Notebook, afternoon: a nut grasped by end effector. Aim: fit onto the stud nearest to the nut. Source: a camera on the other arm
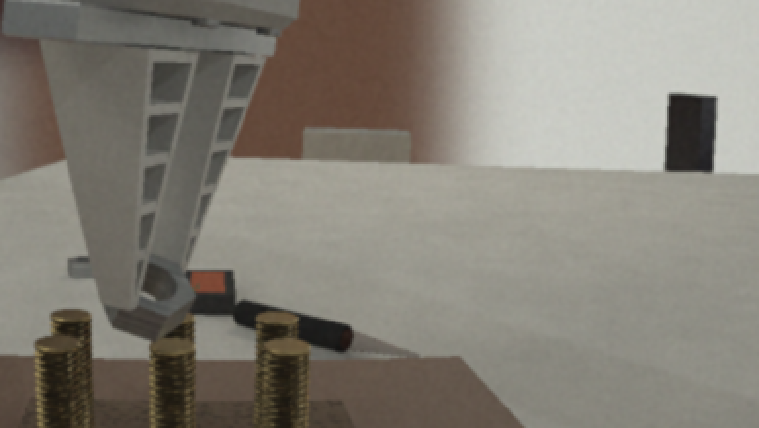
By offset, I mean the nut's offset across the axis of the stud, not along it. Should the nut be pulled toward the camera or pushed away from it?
pulled

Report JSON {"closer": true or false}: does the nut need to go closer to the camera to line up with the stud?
{"closer": true}

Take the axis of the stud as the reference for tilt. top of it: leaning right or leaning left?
right

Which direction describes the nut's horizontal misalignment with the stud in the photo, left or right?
Left

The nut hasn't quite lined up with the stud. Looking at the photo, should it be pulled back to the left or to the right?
It should be pulled back to the right.

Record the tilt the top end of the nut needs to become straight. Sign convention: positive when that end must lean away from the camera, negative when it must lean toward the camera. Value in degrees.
30.3°

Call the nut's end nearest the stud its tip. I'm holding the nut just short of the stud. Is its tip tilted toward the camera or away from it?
Away from the camera.
